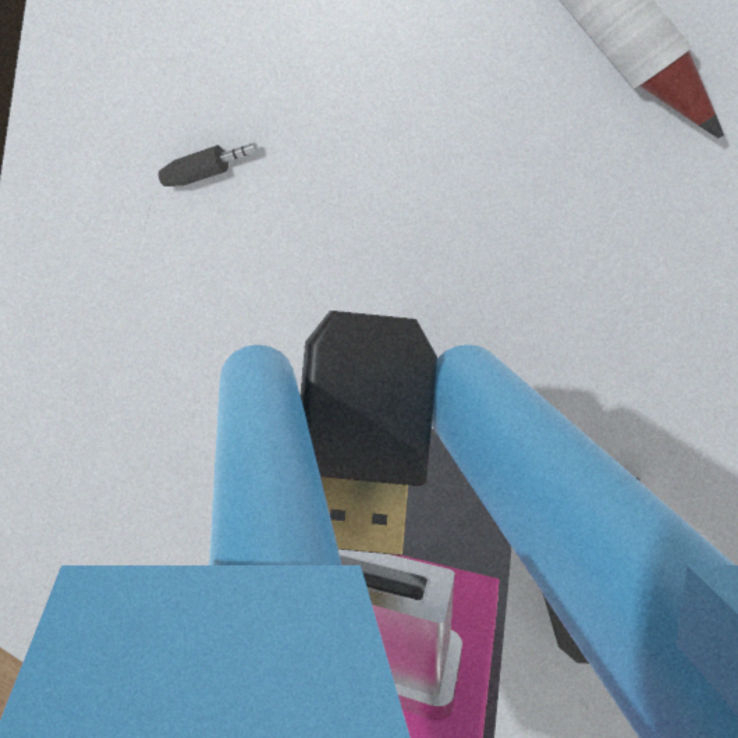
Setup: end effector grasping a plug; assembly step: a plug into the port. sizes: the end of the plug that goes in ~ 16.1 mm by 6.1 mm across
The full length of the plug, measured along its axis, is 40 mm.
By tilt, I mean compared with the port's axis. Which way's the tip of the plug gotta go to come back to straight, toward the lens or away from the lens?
Away
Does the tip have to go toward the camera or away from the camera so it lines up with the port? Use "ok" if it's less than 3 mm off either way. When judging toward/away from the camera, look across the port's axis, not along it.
ok
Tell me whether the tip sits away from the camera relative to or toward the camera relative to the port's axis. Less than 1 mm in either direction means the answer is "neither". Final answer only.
away
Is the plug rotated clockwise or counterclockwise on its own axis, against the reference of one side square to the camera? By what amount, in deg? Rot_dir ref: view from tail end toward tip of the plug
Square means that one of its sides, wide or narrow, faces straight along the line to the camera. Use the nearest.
counterclockwise, 12 degrees
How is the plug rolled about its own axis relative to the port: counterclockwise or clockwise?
counterclockwise
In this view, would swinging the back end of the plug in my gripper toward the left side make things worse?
No
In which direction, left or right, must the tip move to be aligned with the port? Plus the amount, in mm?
right, 4.0 mm
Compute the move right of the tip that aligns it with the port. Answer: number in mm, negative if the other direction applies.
+4.0
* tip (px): [352, 545]
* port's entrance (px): [374, 576]
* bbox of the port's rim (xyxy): [321, 553, 428, 601]
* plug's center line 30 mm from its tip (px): [367, 371]
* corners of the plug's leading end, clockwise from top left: [303, 535], [394, 544], [403, 556], [308, 546]
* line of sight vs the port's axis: 55 degrees
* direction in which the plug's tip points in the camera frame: [-0.10, 0.99, -0.06]
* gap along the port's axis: 4.1 mm
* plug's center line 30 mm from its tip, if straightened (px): [358, 380]
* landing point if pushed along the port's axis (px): [351, 566]
